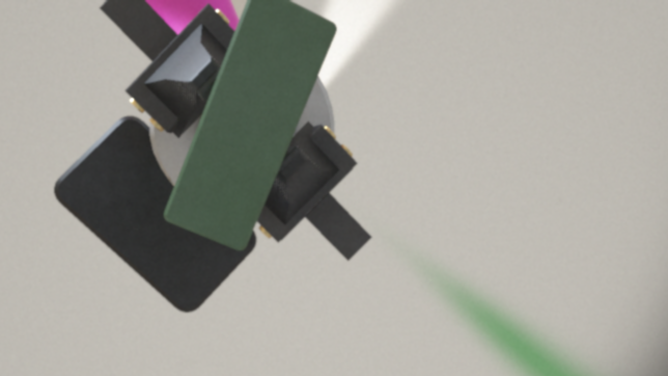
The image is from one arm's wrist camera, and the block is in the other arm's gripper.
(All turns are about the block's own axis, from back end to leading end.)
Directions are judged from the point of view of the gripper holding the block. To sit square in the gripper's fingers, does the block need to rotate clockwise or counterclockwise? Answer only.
Counterclockwise
